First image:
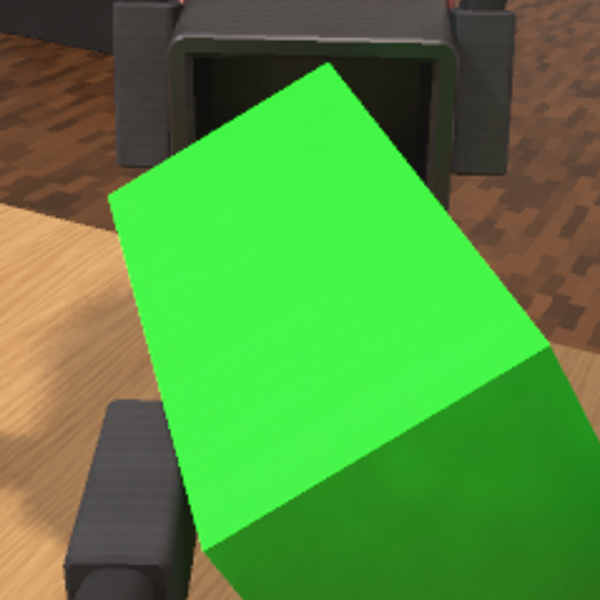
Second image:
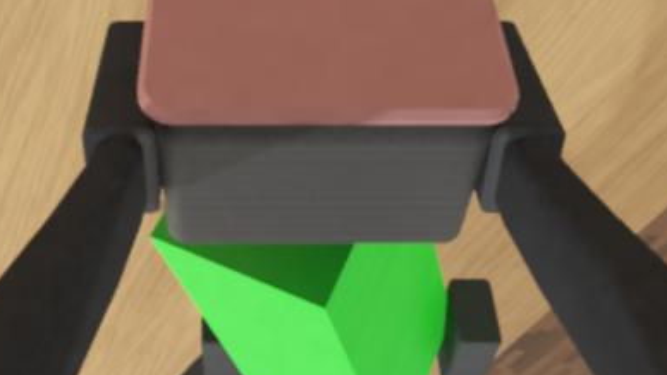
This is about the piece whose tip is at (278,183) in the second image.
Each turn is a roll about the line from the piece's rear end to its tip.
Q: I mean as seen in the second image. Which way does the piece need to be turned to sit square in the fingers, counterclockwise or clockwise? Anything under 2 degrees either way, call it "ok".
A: Counterclockwise
